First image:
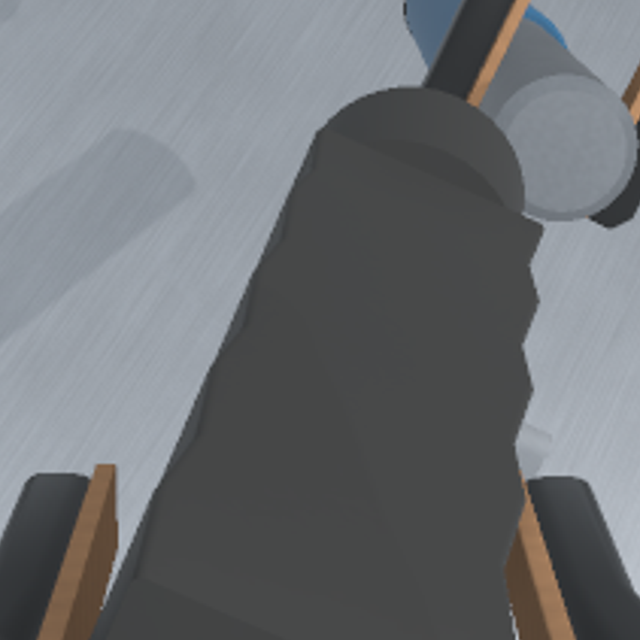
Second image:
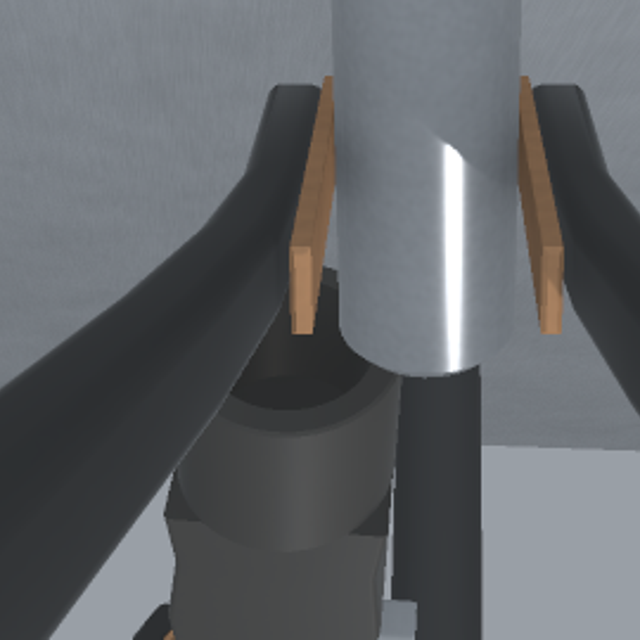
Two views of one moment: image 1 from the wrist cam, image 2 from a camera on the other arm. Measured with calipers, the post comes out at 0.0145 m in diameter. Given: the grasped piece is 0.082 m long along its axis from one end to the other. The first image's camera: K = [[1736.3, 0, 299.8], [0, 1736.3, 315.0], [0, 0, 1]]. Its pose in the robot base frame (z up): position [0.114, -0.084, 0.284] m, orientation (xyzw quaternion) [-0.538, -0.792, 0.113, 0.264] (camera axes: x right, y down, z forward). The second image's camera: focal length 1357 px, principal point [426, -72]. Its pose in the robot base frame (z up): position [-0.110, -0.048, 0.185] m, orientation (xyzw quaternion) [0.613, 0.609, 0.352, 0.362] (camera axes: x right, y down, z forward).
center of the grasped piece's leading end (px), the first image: [411, 194]
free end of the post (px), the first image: [564, 151]
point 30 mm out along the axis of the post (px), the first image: [617, 220]
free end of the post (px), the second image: [427, 332]
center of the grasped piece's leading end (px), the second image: [289, 341]
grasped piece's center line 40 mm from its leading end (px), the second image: [283, 614]
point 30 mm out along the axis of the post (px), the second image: [427, 618]
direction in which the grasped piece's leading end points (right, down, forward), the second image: [0.07, -0.87, -0.49]
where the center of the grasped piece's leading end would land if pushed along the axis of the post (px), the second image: [286, 274]
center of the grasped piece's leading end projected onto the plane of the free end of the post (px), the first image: [407, 179]

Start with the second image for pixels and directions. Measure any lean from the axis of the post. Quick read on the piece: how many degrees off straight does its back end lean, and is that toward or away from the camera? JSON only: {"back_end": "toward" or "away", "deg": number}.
{"back_end": "away", "deg": 11}

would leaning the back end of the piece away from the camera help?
no

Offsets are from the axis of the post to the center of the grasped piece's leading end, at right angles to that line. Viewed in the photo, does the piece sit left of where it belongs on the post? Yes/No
Yes

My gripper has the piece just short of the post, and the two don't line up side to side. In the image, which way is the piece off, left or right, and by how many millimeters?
Left, 11.9 mm

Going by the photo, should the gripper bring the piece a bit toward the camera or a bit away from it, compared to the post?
A bit toward the camera, 9.6 mm.

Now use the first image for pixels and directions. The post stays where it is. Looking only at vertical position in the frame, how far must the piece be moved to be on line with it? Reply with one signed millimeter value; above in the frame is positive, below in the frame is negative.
+2.7 mm

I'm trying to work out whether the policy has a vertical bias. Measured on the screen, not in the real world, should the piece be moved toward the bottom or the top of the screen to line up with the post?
Top
